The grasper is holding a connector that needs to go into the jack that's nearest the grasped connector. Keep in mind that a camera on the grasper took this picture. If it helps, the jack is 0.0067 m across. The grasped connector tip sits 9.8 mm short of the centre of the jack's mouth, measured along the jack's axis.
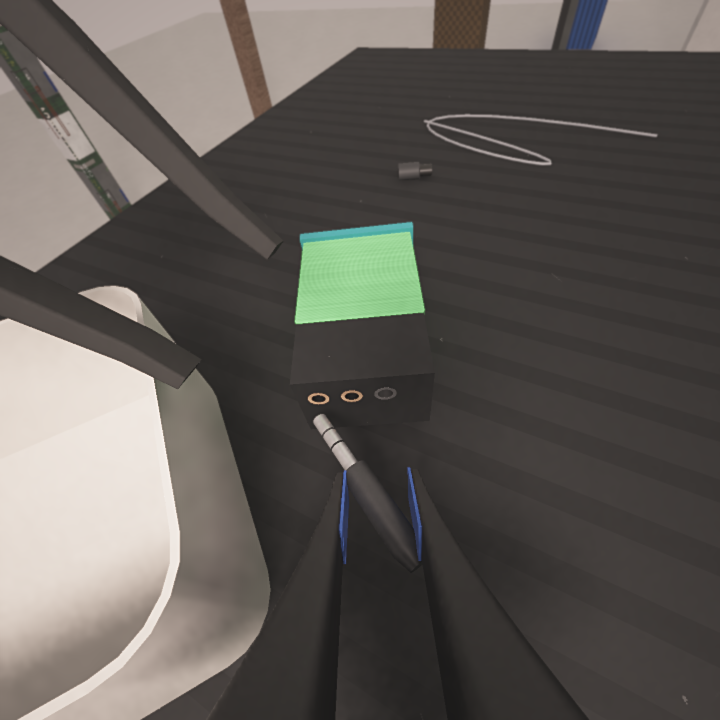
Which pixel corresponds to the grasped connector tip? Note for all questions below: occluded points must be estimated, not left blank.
(318, 417)

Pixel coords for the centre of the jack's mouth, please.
(318, 398)

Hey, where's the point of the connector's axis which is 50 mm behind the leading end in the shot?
(382, 512)

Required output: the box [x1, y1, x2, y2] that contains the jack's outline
[311, 395, 325, 402]

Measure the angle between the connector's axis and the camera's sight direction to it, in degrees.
59 degrees

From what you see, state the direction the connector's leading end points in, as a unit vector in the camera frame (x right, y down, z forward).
[-0.55, -0.62, 0.56]

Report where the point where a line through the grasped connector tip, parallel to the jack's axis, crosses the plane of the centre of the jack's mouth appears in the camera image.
(319, 399)

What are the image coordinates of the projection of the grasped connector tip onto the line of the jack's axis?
(317, 417)

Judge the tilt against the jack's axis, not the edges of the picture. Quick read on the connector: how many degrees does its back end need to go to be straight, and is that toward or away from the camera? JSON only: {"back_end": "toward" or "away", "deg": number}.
{"back_end": "away", "deg": 9}

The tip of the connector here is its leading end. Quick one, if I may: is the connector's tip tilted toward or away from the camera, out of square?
Away

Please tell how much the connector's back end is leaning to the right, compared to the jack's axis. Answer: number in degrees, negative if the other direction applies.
31

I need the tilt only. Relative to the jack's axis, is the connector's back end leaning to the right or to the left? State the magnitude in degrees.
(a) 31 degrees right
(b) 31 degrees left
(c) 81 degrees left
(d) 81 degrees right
a

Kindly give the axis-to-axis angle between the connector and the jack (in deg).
32 degrees
